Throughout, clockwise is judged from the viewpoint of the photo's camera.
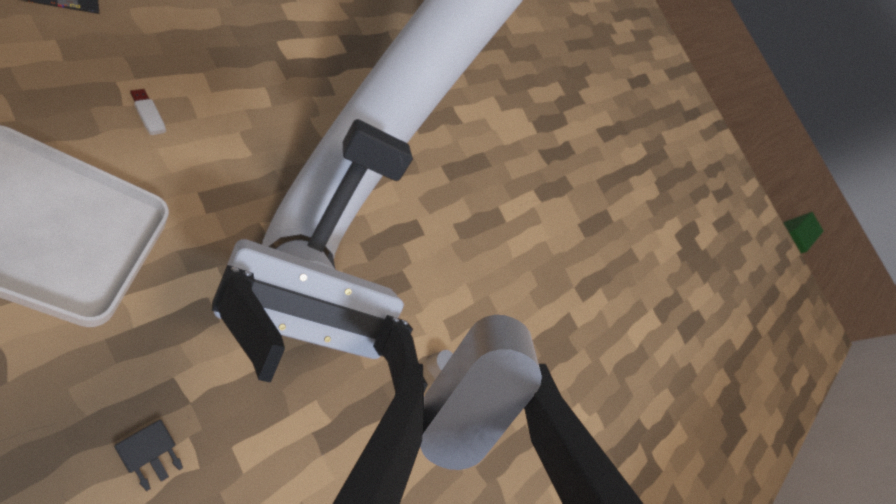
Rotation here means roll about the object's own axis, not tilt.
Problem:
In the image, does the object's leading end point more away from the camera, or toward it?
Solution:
away

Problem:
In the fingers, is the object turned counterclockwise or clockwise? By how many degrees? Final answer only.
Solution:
clockwise, 29°
